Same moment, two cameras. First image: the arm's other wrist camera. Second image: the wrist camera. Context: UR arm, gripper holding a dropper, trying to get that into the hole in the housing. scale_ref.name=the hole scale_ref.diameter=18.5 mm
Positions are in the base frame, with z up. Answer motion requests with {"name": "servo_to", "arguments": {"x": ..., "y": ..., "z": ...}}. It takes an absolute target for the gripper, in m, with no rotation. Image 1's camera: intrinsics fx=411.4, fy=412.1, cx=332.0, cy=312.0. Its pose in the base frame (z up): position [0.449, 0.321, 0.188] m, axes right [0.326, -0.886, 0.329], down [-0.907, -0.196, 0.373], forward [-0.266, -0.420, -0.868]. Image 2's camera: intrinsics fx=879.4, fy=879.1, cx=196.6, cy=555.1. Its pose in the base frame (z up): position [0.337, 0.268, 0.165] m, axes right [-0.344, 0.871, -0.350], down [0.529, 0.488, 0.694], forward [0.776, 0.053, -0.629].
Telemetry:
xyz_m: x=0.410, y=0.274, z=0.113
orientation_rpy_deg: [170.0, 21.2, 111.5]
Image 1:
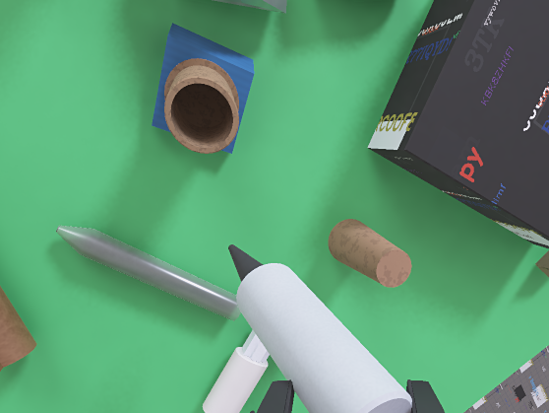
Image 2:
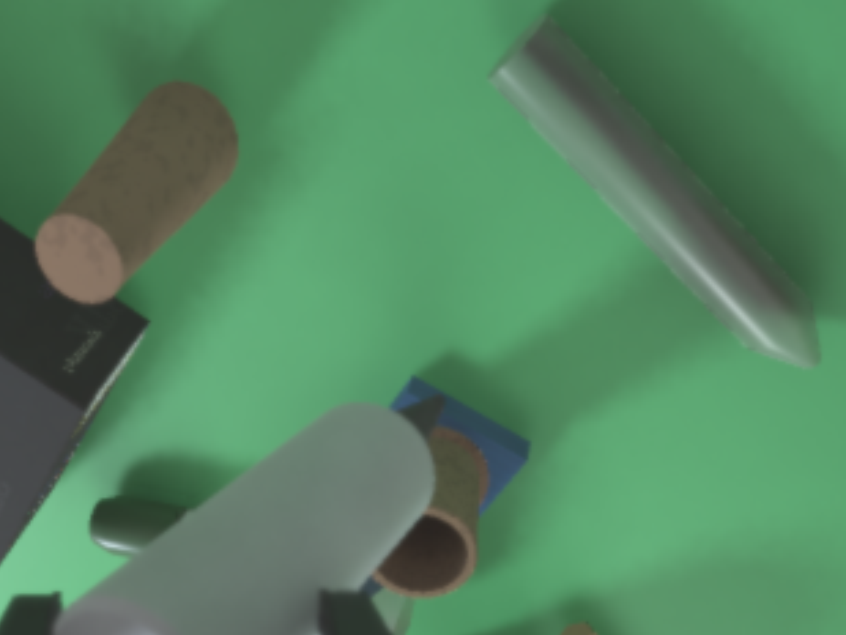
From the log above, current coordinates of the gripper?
x=0.410, y=0.274, z=0.113
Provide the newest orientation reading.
[170.0, 21.2, 111.5]
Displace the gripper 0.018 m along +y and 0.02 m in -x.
{"name": "servo_to", "arguments": {"x": 0.390, "y": 0.292, "z": 0.113}}
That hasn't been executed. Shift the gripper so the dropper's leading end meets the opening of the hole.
{"name": "servo_to", "arguments": {"x": 0.446, "y": 0.292, "z": 0.108}}
